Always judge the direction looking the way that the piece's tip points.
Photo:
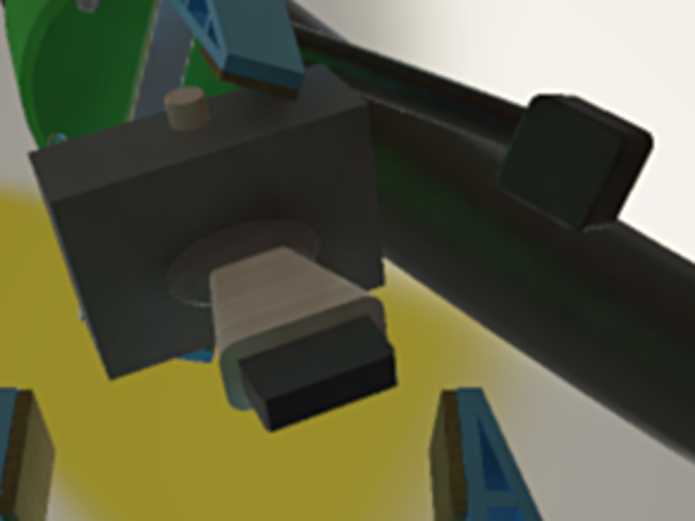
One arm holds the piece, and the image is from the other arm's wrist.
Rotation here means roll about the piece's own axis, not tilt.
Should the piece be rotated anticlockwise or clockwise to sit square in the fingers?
anticlockwise
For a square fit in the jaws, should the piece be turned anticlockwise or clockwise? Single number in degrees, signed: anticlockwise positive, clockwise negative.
+28
